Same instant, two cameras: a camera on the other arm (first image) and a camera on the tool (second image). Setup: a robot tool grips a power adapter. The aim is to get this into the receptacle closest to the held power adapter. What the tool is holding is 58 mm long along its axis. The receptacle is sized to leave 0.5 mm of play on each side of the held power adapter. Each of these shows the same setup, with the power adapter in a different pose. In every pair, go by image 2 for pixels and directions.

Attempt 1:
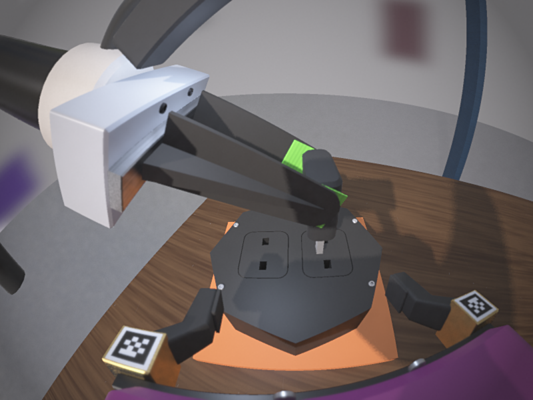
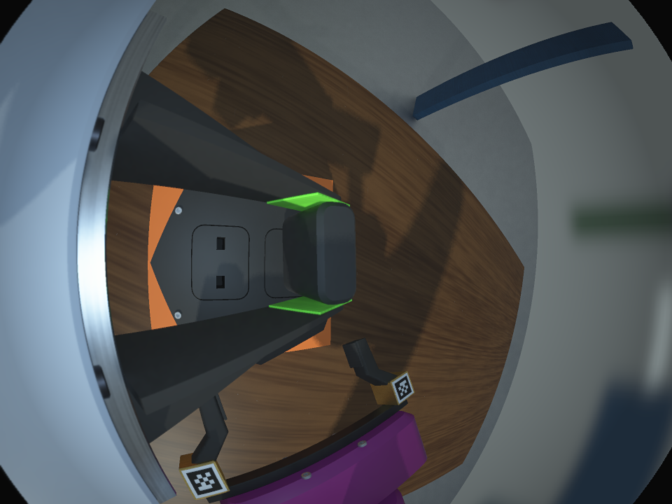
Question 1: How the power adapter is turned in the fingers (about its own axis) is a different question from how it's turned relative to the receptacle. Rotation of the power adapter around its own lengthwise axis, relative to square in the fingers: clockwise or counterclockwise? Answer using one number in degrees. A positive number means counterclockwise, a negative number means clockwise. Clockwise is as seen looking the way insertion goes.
0

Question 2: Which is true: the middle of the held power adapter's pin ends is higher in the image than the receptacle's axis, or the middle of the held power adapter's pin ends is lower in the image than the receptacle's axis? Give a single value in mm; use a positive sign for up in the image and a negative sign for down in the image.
+6

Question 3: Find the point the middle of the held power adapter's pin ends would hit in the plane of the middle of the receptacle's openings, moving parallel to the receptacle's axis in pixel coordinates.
(281, 254)

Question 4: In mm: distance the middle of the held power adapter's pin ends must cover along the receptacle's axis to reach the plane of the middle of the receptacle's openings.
8 mm

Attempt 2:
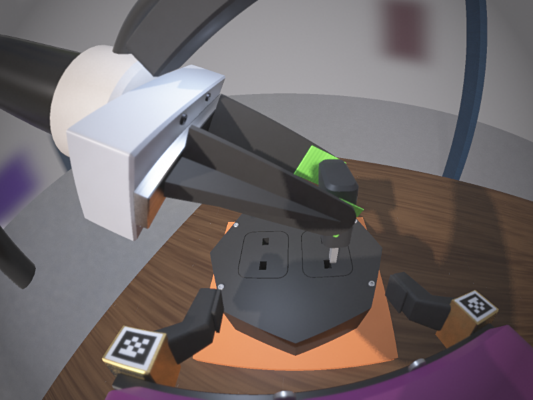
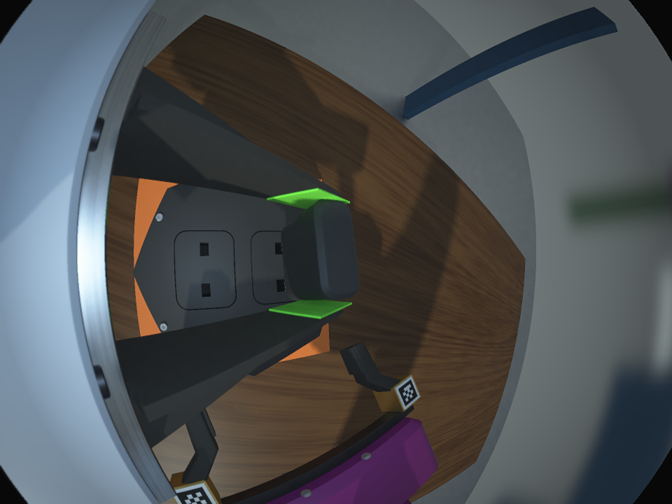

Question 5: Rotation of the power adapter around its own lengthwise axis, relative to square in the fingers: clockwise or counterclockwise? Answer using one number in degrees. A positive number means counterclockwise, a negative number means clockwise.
0

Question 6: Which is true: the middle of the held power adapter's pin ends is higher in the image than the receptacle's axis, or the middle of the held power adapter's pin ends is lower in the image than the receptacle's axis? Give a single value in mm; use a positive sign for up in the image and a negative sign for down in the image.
0

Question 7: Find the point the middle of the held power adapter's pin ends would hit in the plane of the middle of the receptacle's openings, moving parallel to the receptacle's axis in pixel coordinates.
(284, 266)

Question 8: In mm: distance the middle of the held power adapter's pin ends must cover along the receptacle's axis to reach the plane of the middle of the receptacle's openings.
3 mm

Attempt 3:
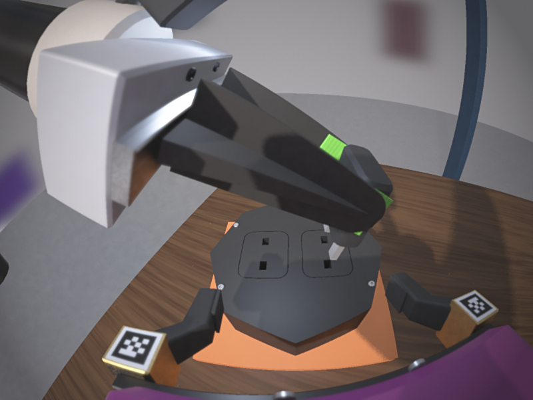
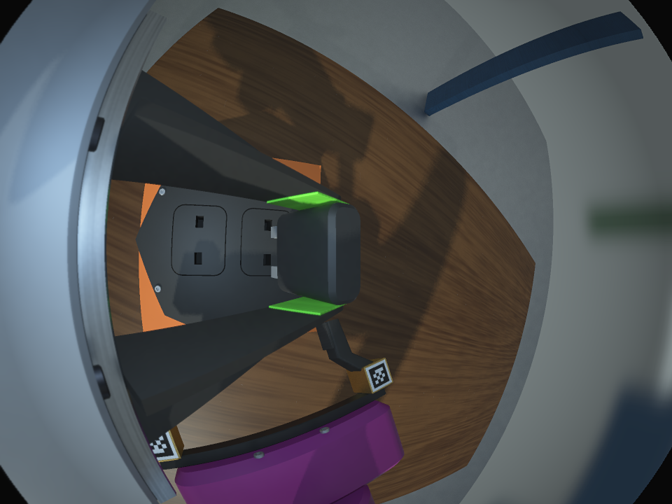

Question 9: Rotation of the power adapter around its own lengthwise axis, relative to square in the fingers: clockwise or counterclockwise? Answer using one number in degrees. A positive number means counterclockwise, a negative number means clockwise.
0

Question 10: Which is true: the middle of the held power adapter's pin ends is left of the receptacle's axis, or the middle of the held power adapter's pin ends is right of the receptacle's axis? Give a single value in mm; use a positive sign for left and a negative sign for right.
0

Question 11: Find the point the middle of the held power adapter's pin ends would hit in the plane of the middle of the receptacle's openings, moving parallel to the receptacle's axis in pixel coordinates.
(267, 252)

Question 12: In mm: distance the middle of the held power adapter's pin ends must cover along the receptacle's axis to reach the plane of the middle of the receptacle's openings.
17 mm

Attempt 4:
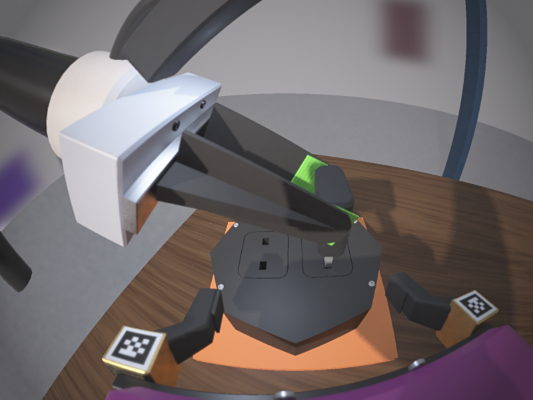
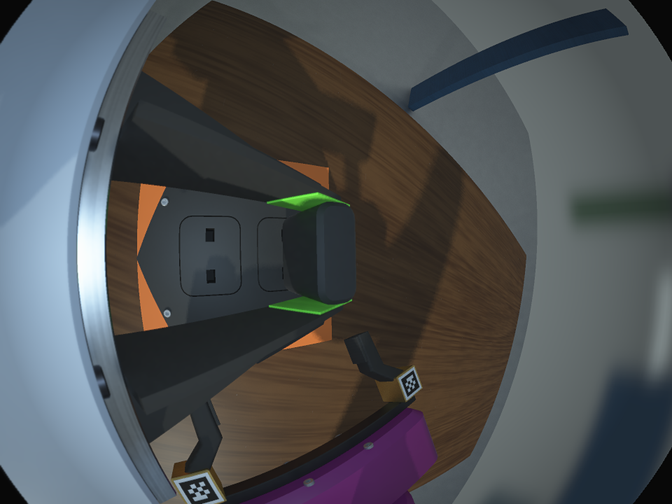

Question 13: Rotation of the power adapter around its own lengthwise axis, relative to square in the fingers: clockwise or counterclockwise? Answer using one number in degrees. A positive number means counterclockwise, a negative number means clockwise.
0

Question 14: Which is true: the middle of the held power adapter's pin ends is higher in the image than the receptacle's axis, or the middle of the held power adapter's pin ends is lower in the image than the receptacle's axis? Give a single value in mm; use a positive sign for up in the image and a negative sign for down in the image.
0

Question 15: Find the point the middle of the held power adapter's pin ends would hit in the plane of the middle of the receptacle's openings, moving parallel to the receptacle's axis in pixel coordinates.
(285, 254)

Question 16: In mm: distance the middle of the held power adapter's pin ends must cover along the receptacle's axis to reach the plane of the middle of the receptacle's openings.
0 mm

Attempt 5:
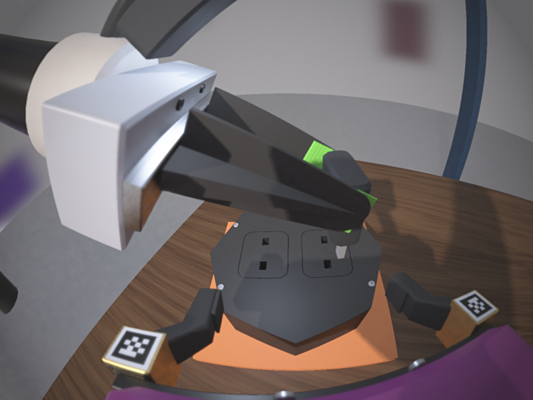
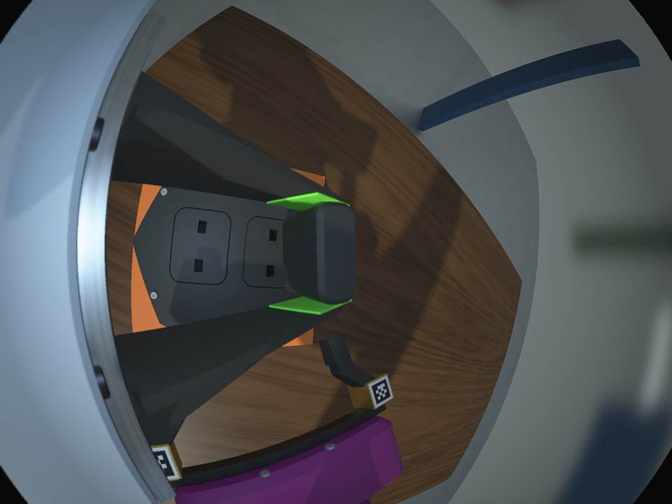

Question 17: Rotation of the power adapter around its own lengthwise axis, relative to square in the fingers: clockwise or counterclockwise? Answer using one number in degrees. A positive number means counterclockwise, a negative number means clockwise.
0

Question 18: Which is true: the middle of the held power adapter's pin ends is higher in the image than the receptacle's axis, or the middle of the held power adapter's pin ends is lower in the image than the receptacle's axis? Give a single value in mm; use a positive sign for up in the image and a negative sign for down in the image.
-1

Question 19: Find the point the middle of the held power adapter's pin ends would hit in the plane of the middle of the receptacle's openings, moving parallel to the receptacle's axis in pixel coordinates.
(280, 254)

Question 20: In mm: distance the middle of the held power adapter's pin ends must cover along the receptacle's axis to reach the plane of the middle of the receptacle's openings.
10 mm

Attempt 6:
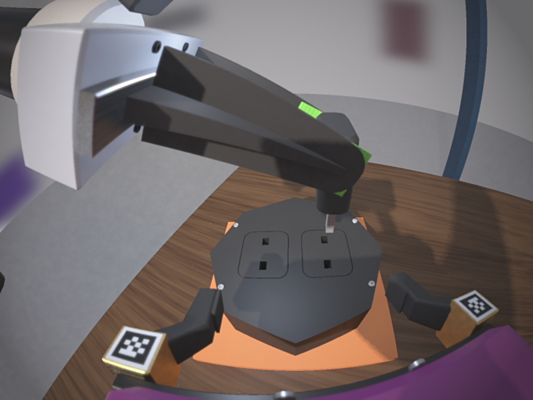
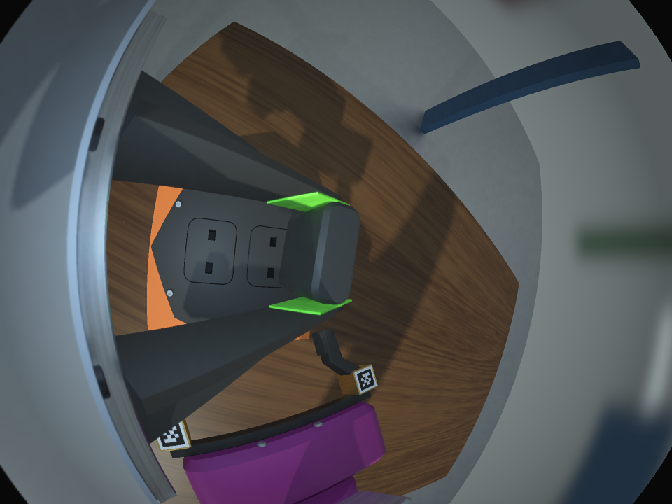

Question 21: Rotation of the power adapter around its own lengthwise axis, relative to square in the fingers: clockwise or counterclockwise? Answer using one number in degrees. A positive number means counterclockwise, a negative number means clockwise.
-11

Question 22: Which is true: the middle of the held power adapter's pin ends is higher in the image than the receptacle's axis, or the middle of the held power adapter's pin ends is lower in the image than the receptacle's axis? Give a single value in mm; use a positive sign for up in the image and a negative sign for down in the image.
+2

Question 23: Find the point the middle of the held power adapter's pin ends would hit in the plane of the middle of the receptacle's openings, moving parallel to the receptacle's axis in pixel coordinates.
(271, 254)

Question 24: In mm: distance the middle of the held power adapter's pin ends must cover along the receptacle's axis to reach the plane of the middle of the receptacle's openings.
32 mm
